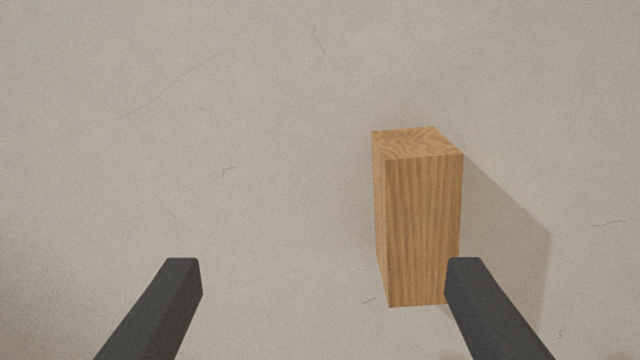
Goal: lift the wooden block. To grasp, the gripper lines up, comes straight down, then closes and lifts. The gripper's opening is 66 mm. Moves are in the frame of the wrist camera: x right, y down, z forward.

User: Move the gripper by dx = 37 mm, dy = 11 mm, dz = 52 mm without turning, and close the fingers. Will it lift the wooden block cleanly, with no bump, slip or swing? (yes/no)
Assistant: yes
